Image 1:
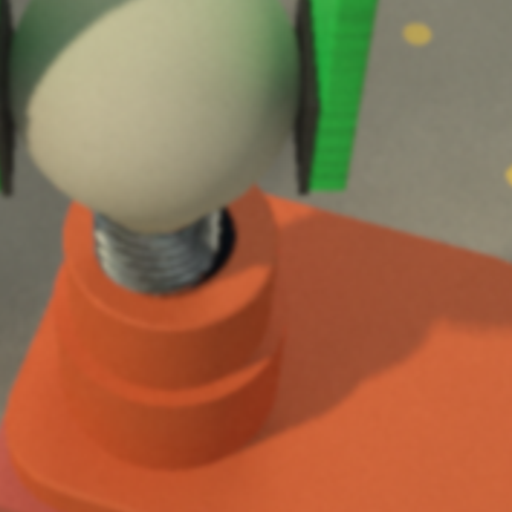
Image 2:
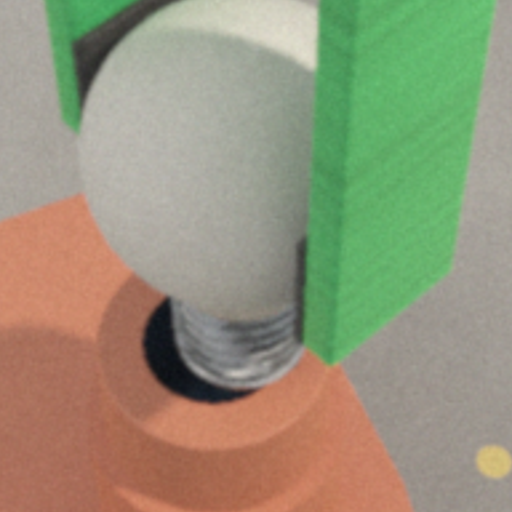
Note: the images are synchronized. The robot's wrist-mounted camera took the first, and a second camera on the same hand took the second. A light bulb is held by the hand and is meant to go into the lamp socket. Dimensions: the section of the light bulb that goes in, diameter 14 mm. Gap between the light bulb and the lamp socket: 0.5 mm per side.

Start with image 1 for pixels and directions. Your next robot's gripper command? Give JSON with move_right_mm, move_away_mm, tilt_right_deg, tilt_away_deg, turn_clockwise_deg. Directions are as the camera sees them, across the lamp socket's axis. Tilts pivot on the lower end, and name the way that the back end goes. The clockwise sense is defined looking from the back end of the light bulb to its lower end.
{"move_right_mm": 1.8, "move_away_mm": 2.3, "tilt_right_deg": 0, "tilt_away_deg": 0, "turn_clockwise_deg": 0}
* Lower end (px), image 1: (155, 246)
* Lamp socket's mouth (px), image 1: (171, 234)
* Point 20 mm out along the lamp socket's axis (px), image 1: (171, 131)
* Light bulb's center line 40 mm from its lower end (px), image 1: (153, 18)
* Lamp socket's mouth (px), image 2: (214, 340)
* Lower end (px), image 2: (241, 333)
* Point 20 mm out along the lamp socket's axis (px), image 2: (209, 230)
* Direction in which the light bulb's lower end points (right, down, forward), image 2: [0.02, 0.60, 0.80]
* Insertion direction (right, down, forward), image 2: [0.02, 0.60, 0.80]
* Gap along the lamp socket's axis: 1.1 mm
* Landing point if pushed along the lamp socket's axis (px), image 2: (242, 339)
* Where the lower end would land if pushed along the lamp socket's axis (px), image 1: (155, 251)

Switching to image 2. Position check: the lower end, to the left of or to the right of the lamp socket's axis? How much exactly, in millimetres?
Right, 2.9 mm

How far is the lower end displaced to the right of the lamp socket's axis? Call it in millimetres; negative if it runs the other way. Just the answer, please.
2.9

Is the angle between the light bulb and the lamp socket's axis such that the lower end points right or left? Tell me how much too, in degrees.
0°
